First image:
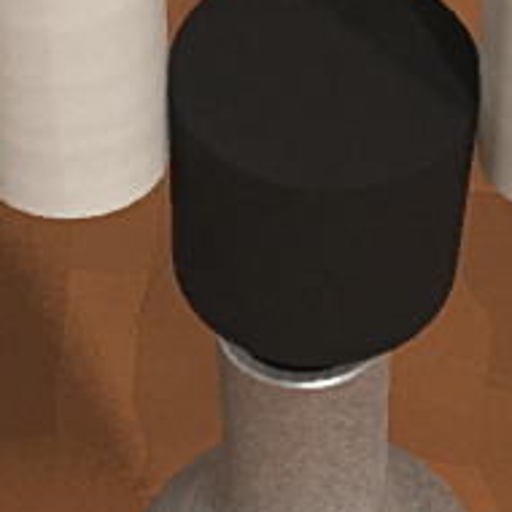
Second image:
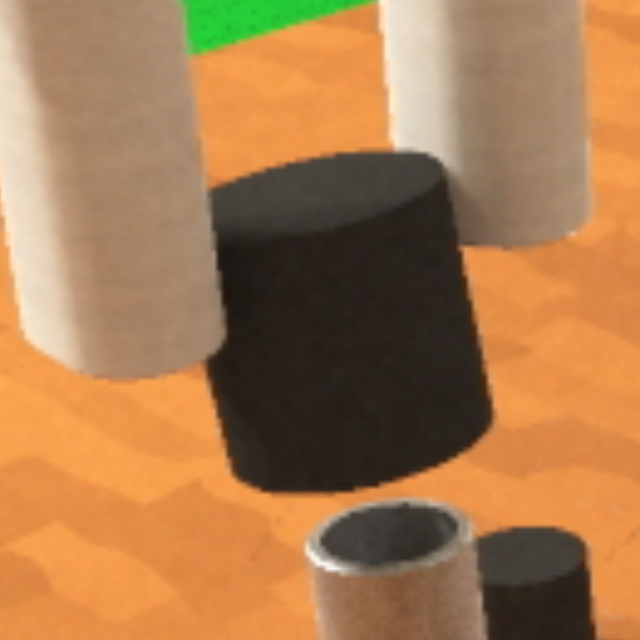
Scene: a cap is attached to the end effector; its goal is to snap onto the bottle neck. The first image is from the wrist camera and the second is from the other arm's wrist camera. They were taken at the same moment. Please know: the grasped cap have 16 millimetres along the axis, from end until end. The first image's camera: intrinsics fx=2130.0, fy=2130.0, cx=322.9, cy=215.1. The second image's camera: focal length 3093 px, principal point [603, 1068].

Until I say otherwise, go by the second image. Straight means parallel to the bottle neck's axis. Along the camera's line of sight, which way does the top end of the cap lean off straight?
Away from the camera
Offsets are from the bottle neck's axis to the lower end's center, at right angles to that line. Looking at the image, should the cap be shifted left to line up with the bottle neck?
No
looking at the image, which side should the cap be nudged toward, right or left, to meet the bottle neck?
right
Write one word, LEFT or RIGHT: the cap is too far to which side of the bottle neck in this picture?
LEFT
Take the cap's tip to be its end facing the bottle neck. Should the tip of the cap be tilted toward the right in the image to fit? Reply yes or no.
no
